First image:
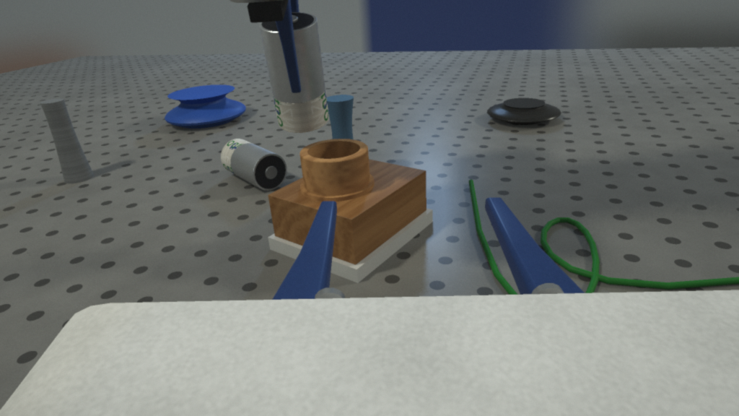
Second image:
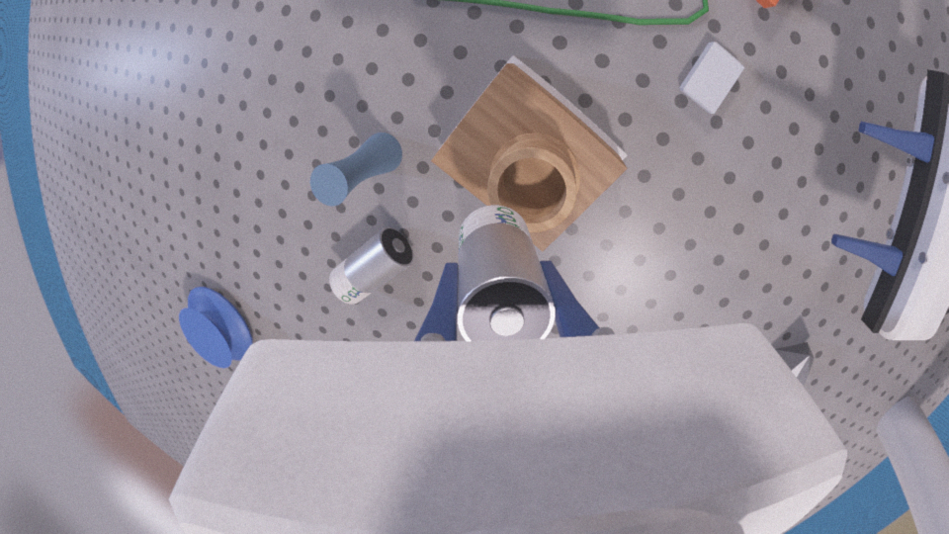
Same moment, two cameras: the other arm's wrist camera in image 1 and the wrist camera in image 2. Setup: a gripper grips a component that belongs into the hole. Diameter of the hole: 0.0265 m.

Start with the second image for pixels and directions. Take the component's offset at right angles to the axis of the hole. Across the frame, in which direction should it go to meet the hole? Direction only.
right
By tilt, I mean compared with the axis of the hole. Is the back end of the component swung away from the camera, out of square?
No
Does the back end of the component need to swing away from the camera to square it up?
Yes
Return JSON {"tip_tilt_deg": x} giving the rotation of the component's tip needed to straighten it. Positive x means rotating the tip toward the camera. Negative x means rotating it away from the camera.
{"tip_tilt_deg": 3}
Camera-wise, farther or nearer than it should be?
Farther
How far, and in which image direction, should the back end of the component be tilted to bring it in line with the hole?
13° to the left
